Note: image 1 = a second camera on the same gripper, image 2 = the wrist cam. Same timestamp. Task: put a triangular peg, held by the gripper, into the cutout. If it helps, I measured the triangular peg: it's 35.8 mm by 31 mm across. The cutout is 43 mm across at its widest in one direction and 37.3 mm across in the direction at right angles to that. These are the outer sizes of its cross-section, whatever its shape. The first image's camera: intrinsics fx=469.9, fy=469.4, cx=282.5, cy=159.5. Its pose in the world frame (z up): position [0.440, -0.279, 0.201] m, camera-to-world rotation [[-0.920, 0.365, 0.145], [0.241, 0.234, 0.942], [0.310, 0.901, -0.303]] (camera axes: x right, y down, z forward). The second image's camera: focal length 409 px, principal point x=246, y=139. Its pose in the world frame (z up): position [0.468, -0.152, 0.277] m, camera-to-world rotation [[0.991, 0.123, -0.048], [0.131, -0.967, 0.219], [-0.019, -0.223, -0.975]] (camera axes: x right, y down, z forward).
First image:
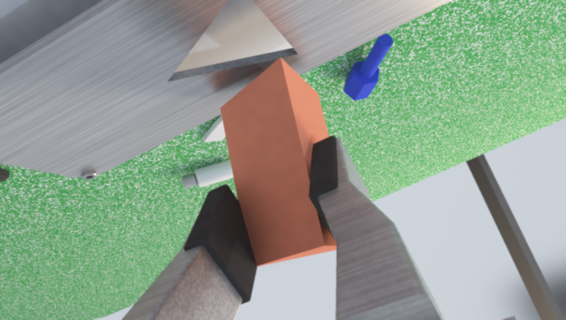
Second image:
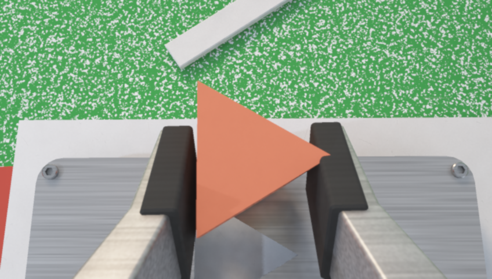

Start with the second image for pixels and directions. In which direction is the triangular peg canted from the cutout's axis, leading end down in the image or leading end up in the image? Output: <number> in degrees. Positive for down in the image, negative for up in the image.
1

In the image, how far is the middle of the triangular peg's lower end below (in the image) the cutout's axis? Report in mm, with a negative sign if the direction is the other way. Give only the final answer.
-24.1

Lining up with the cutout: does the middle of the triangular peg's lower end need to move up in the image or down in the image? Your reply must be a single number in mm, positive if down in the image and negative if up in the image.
24.1

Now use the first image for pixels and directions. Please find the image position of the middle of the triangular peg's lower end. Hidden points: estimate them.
x=273, y=87

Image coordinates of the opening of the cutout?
x=236, y=44

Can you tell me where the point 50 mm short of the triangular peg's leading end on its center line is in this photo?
x=306, y=234

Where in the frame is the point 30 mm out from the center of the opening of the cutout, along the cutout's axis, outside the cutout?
x=267, y=135

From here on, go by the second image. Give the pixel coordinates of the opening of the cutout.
x=229, y=255

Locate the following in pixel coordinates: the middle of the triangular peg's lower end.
x=228, y=185

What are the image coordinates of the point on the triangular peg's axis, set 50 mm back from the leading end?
x=240, y=160

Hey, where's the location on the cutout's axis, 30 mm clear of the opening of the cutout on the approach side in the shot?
x=222, y=260

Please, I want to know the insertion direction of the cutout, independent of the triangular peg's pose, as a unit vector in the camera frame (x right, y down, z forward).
[0.02, 0.22, 0.97]

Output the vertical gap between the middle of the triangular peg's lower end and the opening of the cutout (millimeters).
5.6 mm

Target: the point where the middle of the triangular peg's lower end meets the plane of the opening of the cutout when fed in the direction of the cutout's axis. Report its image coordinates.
x=229, y=187

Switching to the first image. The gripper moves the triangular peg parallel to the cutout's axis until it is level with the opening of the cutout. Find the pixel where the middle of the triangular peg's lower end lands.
x=268, y=73

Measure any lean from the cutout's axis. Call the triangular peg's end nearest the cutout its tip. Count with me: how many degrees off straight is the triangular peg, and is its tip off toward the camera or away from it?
2 degrees, toward the camera.

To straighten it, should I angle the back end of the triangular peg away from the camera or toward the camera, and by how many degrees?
Toward the camera, 2 degrees
